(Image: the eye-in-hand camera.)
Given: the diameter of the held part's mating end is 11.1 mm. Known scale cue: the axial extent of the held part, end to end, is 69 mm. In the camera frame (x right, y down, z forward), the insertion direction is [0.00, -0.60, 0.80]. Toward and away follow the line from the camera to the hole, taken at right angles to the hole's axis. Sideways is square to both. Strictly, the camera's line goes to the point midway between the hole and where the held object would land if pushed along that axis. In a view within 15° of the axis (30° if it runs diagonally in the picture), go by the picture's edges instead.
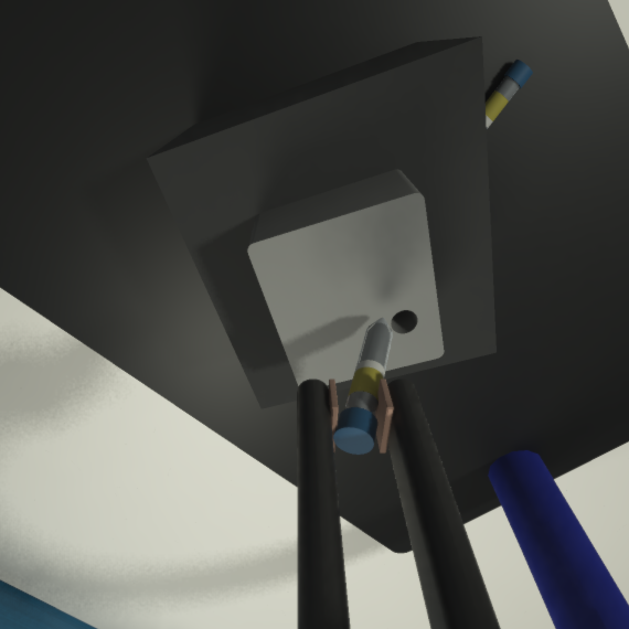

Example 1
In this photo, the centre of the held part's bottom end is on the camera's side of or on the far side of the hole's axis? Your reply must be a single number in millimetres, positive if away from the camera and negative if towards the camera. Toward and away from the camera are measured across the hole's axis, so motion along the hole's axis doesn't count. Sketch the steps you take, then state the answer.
Tip at [382, 320], hole at [404, 322]
Gap along the axis ≈ 8.0 mm
Pushed straight in, it lands at [379, 311]
Its miss has a component of 18.6 px towards the camera
Scale that way ≈ 1.93 px/mm
Offset = 18.6 / 1.93 = 9.6 mm
Answer: -9.6
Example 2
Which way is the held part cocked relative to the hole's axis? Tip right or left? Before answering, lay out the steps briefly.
Tip at [382, 320]
50 mm back along its center line: [363, 400]
If it were straight, that would be at [404, 389]
The difference has a component of 42.9 px left
At about 2.9 px/mm, that's 42.9 / 2.9 = 14.8 mm
Its back end leans asin(14.8 / 50) = 17° that way, so its tip points right
Answer: right
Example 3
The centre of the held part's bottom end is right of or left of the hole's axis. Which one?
left
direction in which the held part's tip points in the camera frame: [0.27, -0.68, 0.69]
